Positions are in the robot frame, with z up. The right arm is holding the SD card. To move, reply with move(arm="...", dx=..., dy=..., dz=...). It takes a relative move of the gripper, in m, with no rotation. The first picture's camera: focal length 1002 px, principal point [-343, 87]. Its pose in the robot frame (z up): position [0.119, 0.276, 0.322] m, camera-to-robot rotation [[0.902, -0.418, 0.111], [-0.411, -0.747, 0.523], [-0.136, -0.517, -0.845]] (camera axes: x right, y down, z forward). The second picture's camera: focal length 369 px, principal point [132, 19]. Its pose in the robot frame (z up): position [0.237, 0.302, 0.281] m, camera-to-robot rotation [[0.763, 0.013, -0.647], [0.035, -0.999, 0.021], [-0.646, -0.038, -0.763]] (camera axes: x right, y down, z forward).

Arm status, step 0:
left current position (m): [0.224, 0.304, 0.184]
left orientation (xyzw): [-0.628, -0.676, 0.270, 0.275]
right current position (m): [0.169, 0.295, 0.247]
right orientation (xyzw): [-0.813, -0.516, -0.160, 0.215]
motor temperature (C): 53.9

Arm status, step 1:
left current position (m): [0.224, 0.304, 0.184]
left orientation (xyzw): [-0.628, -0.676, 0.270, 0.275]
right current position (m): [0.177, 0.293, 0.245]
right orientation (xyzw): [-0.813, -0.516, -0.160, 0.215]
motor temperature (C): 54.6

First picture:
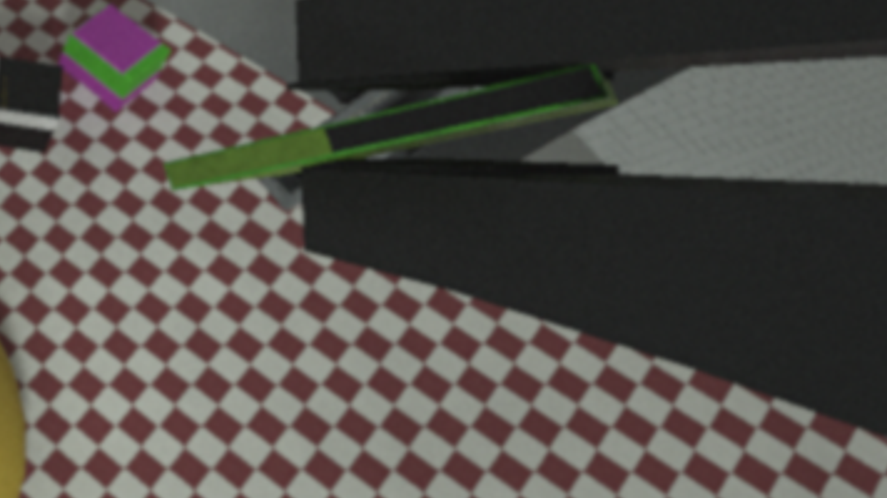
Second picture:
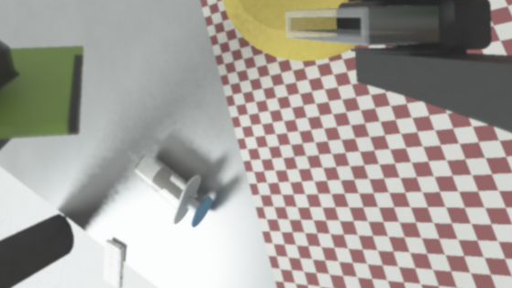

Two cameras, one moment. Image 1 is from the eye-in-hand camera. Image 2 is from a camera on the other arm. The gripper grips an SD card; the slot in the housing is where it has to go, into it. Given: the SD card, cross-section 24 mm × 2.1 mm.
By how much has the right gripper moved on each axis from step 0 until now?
[0.008, -0.002, -0.002]

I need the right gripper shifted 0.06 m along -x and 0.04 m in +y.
move(arm="right", dx=-0.060, dy=0.040, dz=0.000)

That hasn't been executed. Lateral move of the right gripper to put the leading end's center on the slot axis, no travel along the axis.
move(arm="right", dx=-0.008, dy=0.009, dz=-0.007)
